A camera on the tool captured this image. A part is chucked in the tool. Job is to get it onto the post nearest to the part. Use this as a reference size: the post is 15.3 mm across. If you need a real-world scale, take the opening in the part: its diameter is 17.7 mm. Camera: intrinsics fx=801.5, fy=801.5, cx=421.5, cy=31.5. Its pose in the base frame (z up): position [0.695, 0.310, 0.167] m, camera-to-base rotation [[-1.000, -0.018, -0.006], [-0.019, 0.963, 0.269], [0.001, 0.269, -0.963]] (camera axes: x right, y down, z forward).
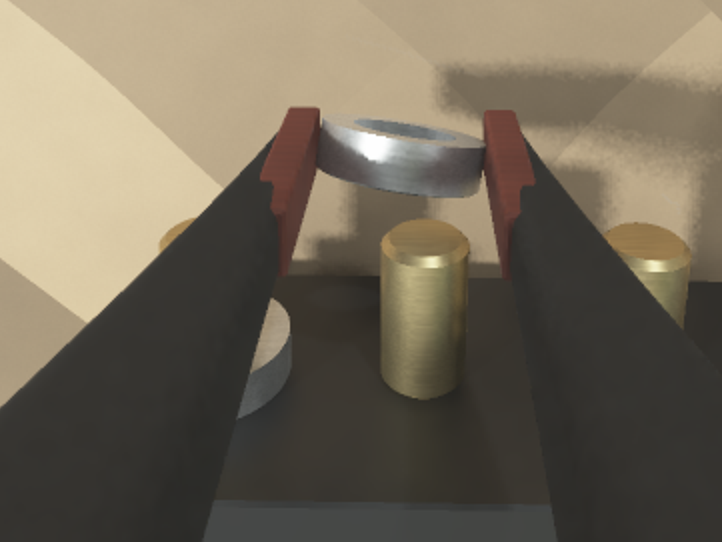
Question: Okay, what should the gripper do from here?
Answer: Tilt the part's rear end 8.7 degrees left and 15.7 degrees to the near side, pivoting on its leading end. Shift the part 5.1 mm right. Then guide it straight on.

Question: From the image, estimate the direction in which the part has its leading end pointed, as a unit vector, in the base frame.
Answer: [0.15, 0.95, 0.27]

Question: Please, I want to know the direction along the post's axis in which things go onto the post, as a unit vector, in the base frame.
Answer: [0.00, 1.00, 0.00]
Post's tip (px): (425, 237)
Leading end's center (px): (397, 176)
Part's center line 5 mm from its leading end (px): (402, 147)
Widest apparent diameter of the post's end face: 73 px
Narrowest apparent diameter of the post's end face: 38 px
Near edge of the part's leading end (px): (398, 193)
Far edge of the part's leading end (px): (395, 162)
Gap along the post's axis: 11.2 mm
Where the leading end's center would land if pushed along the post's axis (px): (396, 235)
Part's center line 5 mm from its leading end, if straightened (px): (397, 149)
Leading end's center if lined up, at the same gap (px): (427, 177)
